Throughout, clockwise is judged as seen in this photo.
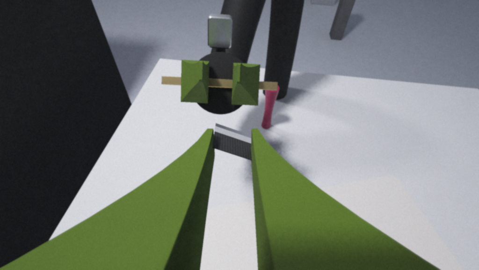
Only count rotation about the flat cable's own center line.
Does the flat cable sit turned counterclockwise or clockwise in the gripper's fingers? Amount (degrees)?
clockwise, 22°

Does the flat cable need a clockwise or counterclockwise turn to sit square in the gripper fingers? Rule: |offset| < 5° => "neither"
counterclockwise
